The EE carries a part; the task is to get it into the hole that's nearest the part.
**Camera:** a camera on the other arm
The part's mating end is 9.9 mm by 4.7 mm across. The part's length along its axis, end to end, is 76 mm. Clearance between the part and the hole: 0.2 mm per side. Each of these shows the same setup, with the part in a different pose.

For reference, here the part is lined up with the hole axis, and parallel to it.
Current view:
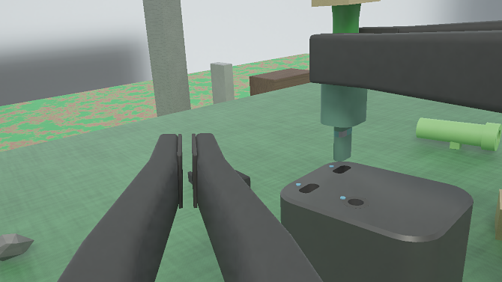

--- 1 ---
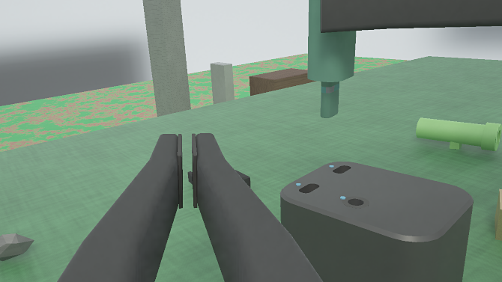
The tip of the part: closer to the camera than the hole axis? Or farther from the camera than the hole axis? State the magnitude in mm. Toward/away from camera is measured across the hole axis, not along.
Farther, 1.4 mm
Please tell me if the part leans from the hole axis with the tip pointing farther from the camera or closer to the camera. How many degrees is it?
Farther, 4°
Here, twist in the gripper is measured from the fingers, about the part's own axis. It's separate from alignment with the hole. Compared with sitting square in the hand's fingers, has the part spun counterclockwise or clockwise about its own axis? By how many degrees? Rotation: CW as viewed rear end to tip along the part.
Clockwise, 32°
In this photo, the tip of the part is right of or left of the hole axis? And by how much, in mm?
Left, 5.9 mm
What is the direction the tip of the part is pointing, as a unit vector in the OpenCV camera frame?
[0.07, 0.92, 0.39]

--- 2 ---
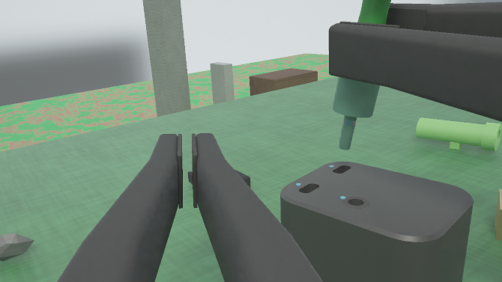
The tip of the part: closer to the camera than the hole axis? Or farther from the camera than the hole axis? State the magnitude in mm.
Closer, 2.1 mm
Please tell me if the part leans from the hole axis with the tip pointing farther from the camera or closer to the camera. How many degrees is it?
Farther, 6°
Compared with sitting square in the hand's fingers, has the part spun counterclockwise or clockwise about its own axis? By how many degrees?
Counterclockwise, 29°
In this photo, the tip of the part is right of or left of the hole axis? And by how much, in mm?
Right, 0.7 mm
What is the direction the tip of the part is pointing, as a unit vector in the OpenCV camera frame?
[-0.06, 0.88, 0.46]

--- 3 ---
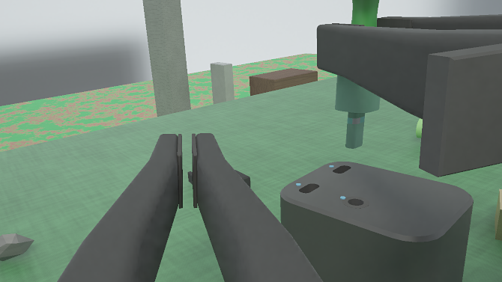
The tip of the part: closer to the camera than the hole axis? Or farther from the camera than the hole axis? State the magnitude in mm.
Farther, 6.7 mm
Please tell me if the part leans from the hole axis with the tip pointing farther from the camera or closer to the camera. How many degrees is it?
Closer, 4°
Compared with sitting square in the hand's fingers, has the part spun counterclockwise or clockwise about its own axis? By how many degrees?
Counterclockwise, 30°
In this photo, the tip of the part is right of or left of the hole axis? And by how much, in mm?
Right, 4.8 mm
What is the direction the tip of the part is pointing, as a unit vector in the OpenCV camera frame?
[0.01, 0.96, 0.27]

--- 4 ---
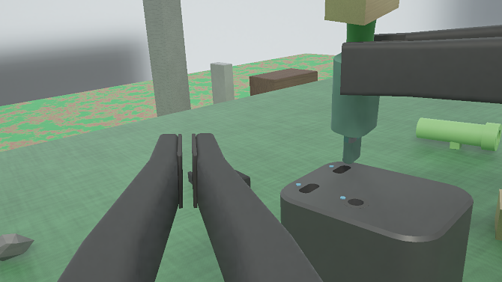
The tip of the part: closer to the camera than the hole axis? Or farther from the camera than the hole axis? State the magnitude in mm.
Farther, 4.8 mm
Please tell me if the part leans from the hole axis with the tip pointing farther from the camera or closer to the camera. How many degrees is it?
Farther, 13°
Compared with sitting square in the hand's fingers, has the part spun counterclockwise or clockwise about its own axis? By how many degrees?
Clockwise, 27°
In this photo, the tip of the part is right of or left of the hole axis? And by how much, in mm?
Right, 3.9 mm
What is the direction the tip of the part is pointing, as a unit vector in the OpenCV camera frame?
[0.11, 0.84, 0.53]
